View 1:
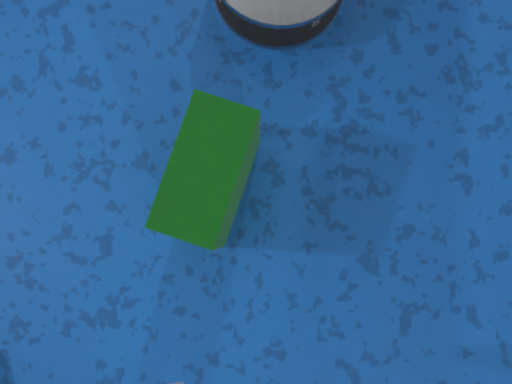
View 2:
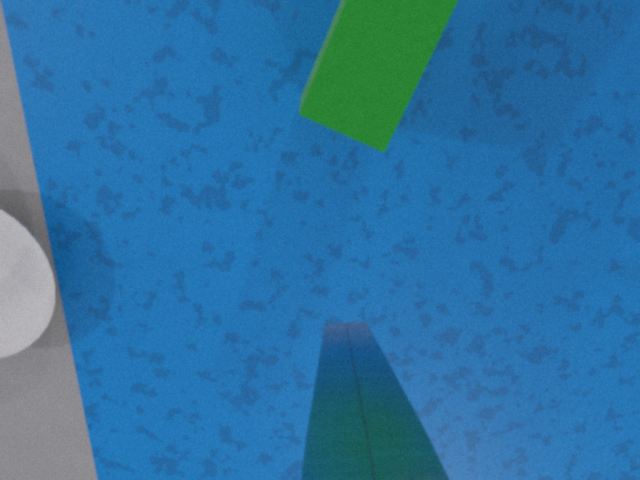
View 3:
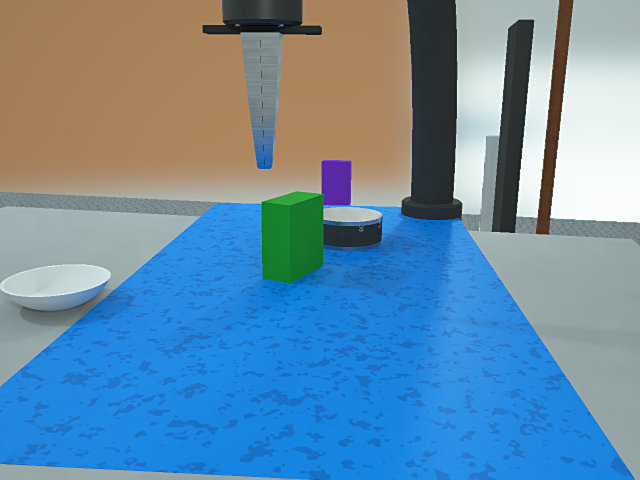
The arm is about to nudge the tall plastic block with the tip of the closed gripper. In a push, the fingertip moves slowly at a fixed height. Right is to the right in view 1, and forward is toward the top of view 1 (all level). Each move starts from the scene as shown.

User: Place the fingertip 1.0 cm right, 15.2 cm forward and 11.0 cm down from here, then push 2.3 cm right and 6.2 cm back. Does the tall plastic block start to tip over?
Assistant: No

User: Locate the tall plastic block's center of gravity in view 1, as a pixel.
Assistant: (211, 178)

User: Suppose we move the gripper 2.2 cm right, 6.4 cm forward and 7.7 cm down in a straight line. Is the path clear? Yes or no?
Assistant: No
